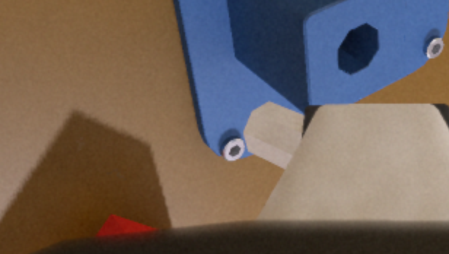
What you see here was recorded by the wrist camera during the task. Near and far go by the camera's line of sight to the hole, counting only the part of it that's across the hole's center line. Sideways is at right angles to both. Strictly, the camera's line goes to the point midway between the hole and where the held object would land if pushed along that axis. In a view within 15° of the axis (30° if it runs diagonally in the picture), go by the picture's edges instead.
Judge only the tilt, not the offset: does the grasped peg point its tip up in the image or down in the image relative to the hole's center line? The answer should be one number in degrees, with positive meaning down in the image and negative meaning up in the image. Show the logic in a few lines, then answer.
Tip at (266, 129)
10 mm back along its center line: (304, 146)
If it were straight, that would be at (300, 159)
The difference has a component of 13.1 px up in the image
At about 6.15 px/mm, that's 13.1 / 6.15 = 2.1 mm
Its rear end leans asin(2.1 / 10) = 12° that way, so its tip points down in the image
Answer: 12
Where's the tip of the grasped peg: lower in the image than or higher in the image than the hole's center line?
Lower
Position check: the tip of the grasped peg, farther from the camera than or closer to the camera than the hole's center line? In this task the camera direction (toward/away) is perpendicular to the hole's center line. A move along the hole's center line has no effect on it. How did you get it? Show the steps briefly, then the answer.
Tip at (266, 129), hole at (358, 49)
Gap along the axis ≈ 1.3 mm
Pushed straight in, it lands at (262, 125)
Its miss has a component of 31.1 px closer to the camera
Scale that way ≈ 3.8 px/mm
Offset = 31.1 / 3.8 = 8.2 mm
Answer: Closer
